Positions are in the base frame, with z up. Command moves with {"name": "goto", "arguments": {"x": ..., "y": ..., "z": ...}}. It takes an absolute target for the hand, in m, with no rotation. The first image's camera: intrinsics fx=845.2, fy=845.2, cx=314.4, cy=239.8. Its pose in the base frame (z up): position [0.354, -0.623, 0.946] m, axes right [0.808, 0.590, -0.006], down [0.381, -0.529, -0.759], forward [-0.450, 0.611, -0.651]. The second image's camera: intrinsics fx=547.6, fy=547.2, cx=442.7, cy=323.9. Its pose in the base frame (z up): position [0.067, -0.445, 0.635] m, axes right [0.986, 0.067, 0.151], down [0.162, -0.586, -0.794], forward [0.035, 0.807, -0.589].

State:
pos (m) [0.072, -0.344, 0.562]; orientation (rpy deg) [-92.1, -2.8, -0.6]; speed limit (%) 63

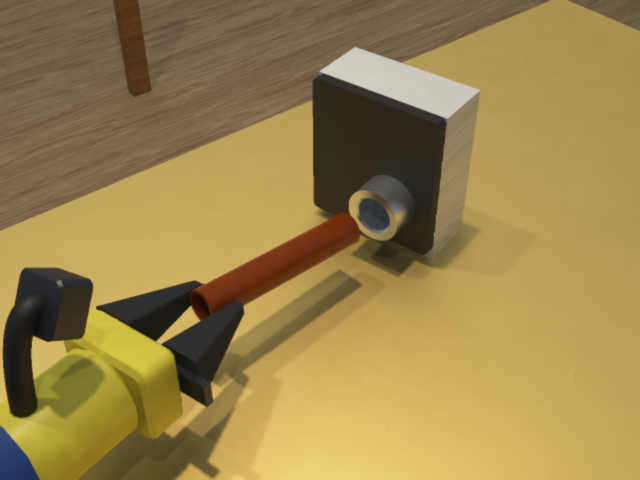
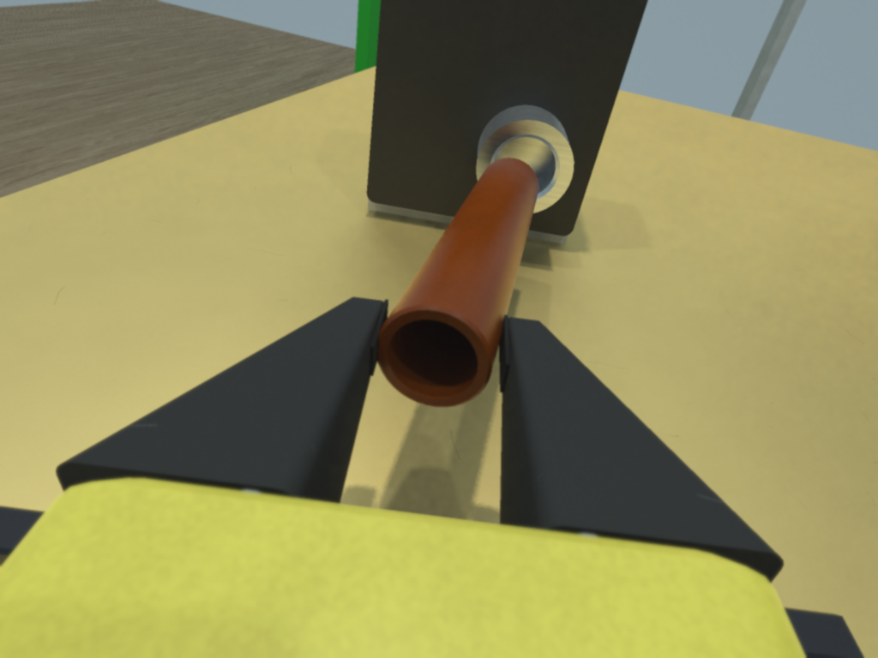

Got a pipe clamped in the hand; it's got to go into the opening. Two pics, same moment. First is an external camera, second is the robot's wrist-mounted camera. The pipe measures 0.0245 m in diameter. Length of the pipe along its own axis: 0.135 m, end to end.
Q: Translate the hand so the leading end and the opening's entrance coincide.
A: {"name": "goto", "arguments": {"x": 0.079, "y": -0.323, "z": 0.563}}
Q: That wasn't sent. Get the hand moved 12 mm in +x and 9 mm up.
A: {"name": "goto", "arguments": {"x": 0.084, "y": -0.344, "z": 0.571}}
